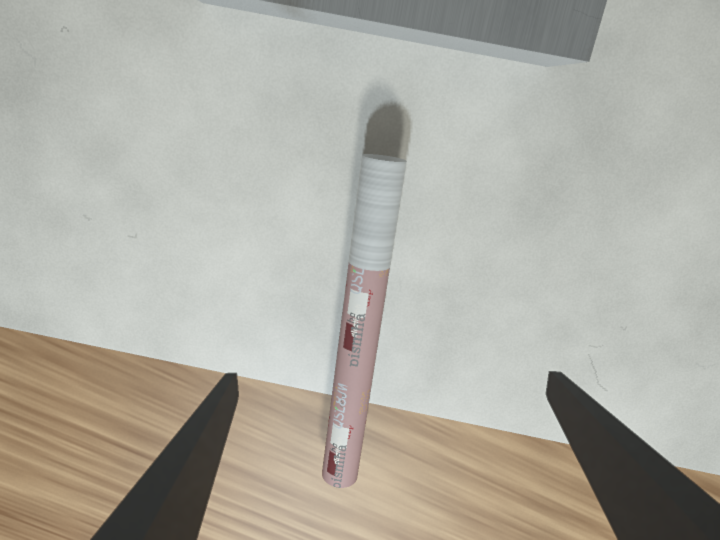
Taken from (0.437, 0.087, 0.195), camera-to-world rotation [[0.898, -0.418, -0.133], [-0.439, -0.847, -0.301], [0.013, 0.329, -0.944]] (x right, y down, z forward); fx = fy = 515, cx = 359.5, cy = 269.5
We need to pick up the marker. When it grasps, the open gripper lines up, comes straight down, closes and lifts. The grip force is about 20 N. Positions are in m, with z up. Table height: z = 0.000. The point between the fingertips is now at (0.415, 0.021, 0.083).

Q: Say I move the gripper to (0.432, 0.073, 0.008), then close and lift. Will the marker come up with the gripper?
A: No.
